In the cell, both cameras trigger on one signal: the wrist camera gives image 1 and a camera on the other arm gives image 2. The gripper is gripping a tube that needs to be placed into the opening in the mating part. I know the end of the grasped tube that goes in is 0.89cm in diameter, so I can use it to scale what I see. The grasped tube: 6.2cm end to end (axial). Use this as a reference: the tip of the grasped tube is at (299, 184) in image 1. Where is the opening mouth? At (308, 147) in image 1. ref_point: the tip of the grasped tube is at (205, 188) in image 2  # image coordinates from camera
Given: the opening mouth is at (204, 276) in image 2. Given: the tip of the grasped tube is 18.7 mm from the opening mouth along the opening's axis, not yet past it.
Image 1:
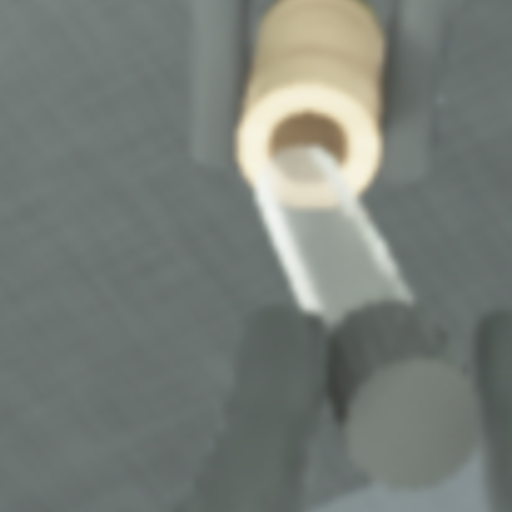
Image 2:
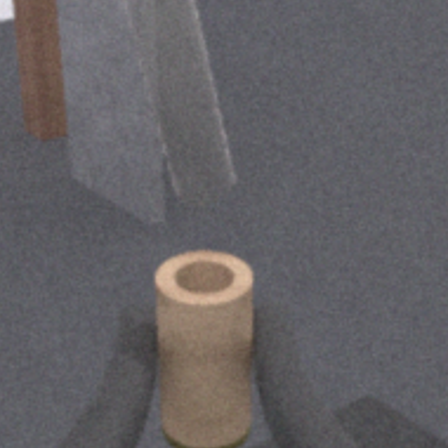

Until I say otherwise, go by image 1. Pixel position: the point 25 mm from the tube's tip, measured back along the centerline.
(337, 263)

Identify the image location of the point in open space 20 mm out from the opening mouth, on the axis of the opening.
(299, 232)

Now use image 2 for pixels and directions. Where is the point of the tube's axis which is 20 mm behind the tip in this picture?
(177, 76)

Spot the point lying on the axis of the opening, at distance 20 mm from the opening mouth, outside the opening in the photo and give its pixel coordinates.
(202, 165)

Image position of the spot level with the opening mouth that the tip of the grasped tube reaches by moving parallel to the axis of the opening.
(207, 294)

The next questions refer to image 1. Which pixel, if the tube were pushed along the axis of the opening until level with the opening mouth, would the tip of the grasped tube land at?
(308, 107)

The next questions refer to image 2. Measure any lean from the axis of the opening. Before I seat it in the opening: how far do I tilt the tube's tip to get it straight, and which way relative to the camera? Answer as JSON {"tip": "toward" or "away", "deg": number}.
{"tip": "toward", "deg": 11}

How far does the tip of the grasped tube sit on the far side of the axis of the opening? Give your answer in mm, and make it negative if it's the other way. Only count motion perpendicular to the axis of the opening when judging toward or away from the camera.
-5.1

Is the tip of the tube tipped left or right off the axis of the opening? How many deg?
10° right

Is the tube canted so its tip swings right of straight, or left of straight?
Right

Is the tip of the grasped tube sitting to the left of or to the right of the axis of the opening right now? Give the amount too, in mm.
0.4 mm right

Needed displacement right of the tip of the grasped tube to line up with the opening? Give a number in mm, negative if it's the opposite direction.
-0.4

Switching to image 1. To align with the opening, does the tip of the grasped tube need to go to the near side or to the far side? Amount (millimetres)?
5.0 mm to the far side
